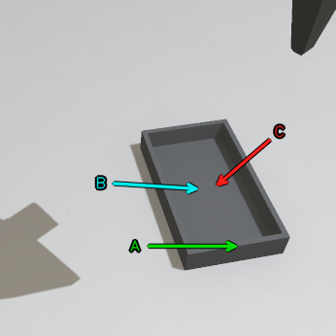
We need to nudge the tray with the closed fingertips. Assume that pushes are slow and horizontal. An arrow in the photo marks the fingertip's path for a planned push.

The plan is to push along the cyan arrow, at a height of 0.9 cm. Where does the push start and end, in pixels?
From (114, 183) to (195, 188)

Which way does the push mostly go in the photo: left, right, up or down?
right

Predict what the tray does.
It slides along with almost no turn.
